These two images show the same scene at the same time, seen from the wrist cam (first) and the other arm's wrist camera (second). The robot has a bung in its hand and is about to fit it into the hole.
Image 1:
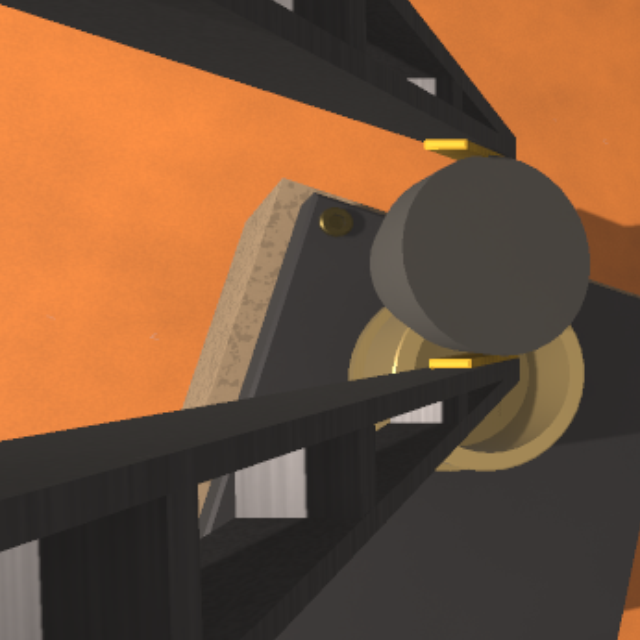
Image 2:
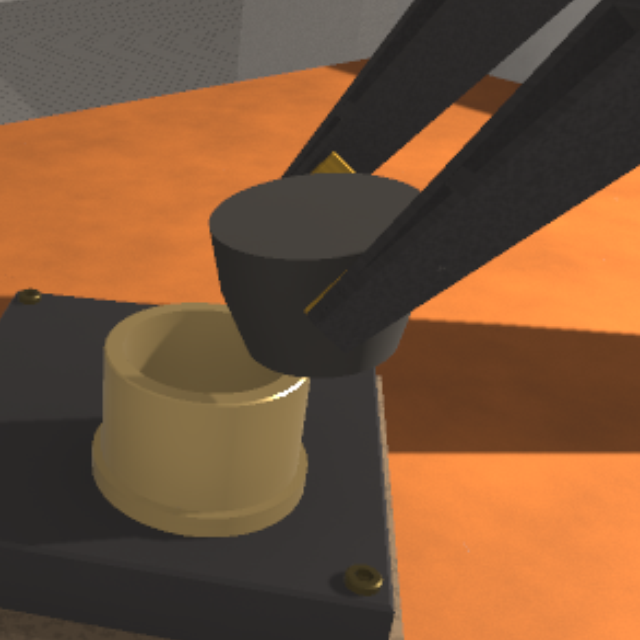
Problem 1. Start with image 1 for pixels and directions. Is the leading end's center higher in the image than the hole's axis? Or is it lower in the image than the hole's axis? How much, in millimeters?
Higher, 23 mm
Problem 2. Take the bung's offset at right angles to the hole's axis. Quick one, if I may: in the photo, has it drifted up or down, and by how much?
Up, 23 mm
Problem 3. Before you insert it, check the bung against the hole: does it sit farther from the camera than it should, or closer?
Closer
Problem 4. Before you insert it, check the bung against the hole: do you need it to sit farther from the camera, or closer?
Farther
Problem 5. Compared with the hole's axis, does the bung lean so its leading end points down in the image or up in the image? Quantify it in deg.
Up, 2°
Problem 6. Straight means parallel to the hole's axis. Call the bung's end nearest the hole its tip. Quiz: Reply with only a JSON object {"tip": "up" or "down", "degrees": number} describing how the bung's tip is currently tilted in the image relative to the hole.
{"tip": "up", "degrees": 2}
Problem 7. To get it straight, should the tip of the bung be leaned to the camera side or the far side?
Lean it 9° to the far side.
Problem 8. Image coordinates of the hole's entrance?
(496, 375)
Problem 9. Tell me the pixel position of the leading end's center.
(440, 268)
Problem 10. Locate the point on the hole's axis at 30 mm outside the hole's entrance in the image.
(555, 373)
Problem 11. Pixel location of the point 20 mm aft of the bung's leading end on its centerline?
(494, 257)
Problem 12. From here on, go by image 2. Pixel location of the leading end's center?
(320, 339)
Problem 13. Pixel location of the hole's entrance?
(207, 348)
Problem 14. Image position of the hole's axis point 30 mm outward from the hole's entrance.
(218, 207)
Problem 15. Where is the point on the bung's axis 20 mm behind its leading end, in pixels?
(317, 233)
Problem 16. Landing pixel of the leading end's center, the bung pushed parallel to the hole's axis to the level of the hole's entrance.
(310, 405)
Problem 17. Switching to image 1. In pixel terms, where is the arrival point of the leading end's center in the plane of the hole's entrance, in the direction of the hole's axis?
(419, 275)
